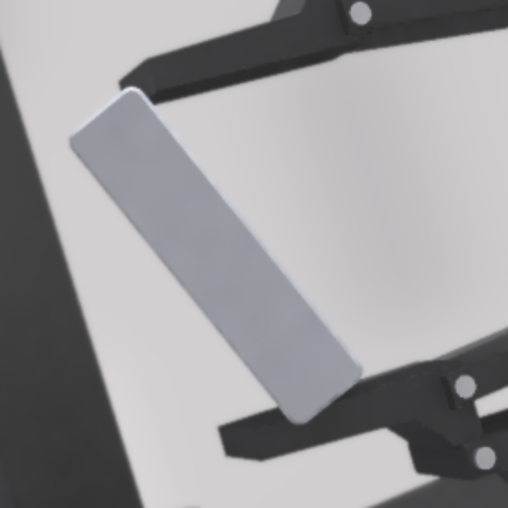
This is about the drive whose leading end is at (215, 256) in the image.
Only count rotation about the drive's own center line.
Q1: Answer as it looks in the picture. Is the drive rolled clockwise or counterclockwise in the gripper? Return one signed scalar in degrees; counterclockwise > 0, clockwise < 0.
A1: +22.9
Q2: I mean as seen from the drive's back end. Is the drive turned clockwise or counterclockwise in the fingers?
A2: Clockwise
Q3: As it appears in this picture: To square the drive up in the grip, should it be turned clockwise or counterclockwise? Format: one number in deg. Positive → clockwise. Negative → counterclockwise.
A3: +22.9
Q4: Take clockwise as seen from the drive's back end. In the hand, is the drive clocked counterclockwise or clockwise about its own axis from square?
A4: Clockwise
